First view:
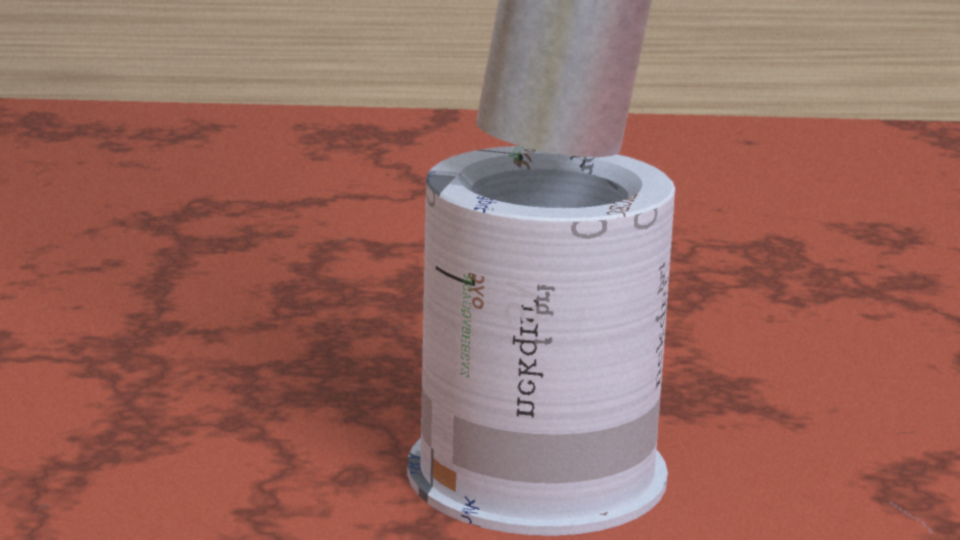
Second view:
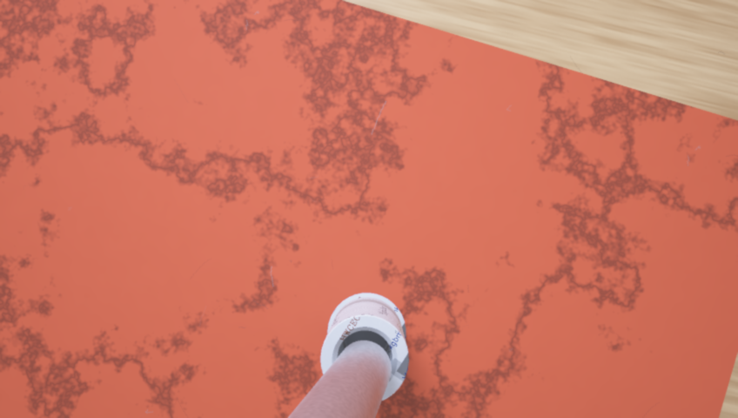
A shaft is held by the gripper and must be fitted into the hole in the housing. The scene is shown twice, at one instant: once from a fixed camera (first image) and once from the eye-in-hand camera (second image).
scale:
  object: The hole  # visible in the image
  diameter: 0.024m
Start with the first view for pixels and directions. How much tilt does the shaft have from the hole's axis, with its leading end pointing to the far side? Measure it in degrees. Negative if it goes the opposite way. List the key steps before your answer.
Leading end at (548, 135)
10 mm back along its center line: (560, 71)
If it were straight, that would be at (551, 70)
The difference has a component of 0.9 px to the far side
At about 1.58 px/mm, that's 0.9 / 1.58 = 0.6 mm
Its tail end leans asin(0.6 / 10) = 3° that way, so its leading end points to the near side
Final answer: -3
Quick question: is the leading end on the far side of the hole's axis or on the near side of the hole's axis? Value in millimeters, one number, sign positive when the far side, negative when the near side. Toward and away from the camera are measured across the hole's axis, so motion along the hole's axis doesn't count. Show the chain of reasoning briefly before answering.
The first view: leading end at (548, 135), hole at (550, 179)
The second view: leading end at (364, 367), hole at (364, 359)
Let g be the gap along the axis, d the offset away from the first view's camera, and s the offset to the right in the first view
s ≈ -0.6 mm
In the first view it looks 6.6 mm out along the axis: 0.96 g + 0.29 d = 6.6
In the second view it looks 3.1 mm out along the axis: 0.28 g + 0.92 d - 0.28 s = 3.1
Solving: g = 6.5 mm, d = 1.2 mm
Final answer: 1.2
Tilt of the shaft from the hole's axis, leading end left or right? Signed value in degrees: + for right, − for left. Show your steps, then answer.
Leading end at (548, 135)
10 mm back along its center line: (560, 71)
If it were straight, that would be at (551, 70)
The difference has a component of 9.9 px right
At about 6.71 px/mm, that's 9.9 / 6.71 = 1.5 mm
Its tail end leans asin(1.5 / 10) = 9° that way, so its leading end points left
Final answer: -9
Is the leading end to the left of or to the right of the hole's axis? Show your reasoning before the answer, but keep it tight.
Leading end at (548, 135), hole at (550, 179)
Gap along the axis ≈ 6.5 mm
Pushed straight in, it lands at (546, 177)
Its miss has a component of 4.1 px left
Scale that way ≈ 6.58 px/mm
Offset = 4.1 / 6.58 = 0.6 mm
Final answer: Left
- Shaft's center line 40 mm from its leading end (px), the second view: (342, 406)
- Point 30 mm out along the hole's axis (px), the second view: (362, 384)
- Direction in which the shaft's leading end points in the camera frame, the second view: [0.17, 0.04, 0.98]
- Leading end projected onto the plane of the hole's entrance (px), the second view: (365, 362)
